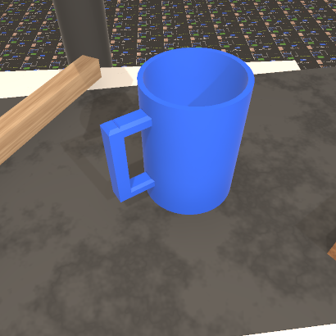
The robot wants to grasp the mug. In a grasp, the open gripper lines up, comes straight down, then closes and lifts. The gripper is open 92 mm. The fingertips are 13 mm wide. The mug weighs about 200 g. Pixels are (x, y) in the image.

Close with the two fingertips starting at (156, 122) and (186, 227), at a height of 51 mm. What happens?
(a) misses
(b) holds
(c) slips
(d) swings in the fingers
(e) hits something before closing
e
